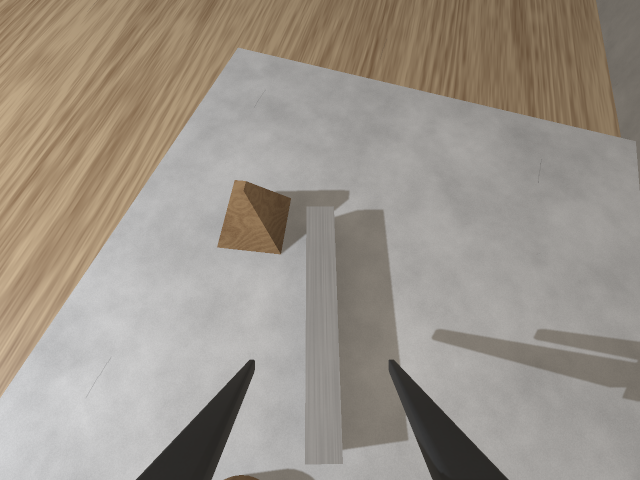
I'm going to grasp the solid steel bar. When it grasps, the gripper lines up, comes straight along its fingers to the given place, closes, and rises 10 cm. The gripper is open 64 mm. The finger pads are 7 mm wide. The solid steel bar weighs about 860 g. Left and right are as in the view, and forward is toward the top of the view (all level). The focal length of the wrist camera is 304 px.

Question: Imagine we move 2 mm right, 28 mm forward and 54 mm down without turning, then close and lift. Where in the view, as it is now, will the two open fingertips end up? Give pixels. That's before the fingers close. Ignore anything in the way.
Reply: (277, 321) and (371, 321)

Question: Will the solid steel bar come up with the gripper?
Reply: Yes
